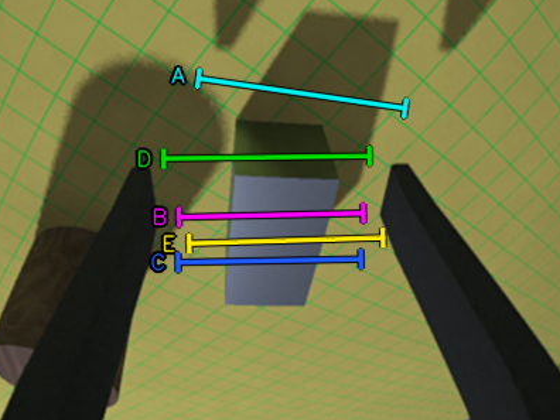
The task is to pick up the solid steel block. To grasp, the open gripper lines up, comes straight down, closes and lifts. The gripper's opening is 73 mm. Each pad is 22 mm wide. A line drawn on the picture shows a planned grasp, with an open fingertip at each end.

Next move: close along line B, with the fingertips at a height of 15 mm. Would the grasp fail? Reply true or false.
false
